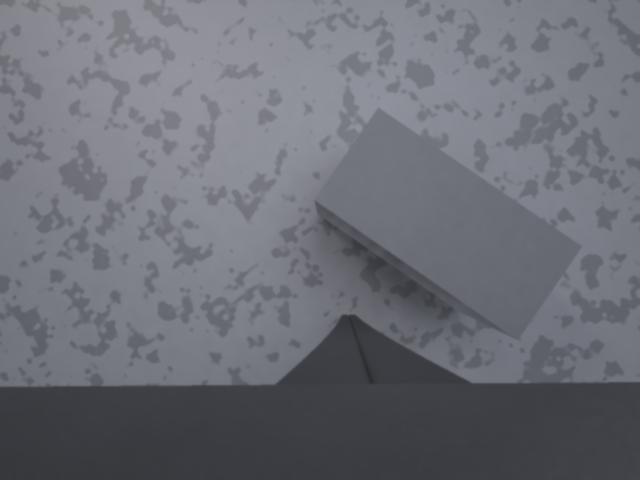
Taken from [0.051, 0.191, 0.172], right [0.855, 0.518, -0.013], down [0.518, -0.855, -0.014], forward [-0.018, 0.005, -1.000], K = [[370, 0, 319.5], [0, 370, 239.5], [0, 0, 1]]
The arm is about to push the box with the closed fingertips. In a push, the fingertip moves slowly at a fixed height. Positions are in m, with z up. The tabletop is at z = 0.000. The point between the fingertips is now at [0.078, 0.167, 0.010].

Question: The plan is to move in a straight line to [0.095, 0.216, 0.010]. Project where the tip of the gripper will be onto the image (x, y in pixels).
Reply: [440, 248]

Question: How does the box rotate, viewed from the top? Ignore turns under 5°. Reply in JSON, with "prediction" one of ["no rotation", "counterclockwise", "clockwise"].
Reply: {"prediction": "counterclockwise"}

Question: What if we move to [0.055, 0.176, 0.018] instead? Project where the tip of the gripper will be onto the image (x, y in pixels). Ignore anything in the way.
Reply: [313, 281]

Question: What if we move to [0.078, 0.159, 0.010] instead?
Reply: [338, 341]

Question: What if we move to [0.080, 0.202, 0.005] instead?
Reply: [390, 258]
